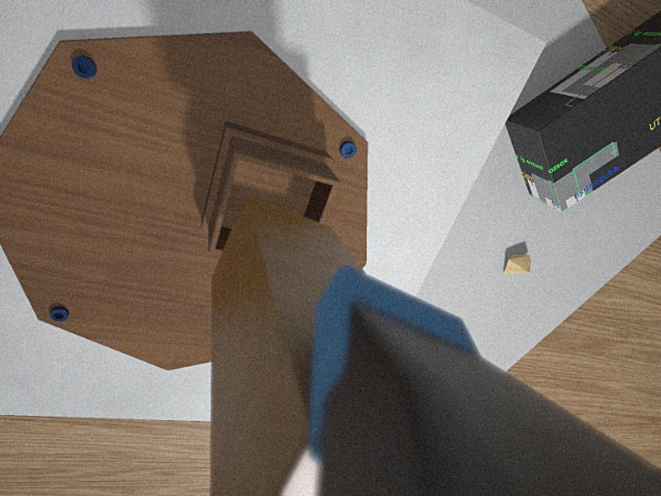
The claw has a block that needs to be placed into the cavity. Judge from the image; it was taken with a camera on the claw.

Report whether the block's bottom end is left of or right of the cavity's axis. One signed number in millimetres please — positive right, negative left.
-3.2
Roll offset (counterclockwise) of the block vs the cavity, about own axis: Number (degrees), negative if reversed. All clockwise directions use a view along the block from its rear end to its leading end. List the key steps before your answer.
Across its leading end, its midline runs from (230, 237) to (310, 264)
Matched to the cavity, that would run from (228, 242) to (312, 259)
So it's rolled about 7° clockwise
Answer: -7
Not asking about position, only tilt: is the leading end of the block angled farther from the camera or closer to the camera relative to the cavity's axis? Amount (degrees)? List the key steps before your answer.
If it were straight, the block would be seen about 30° from end-on
It's seen about 24° from end-on
Its rear end leans 30 - 24 = 6° closer to the camera, so its leading end points farther from the camera
Answer: 6 degrees farther
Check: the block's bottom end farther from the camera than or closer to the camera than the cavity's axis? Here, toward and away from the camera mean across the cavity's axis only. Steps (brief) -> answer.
Leading end at (271, 251), cavity at (274, 217)
Gap along the axis ≈ 11.8 mm
Pushed straight in, it lands at (266, 231)
Its miss has a component of 12.3 px farther from the camera
Scale that way ≈ 3.06 px/mm
Offset = 12.3 / 3.06 = 4.0 mm
Answer: Farther
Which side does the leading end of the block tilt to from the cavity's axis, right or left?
Left
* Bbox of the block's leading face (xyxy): [214, 196, 327, 298]
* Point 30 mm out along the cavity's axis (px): (291, 271)
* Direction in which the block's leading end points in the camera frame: [-0.25, -0.38, 0.89]
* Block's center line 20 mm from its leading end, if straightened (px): (282, 293)
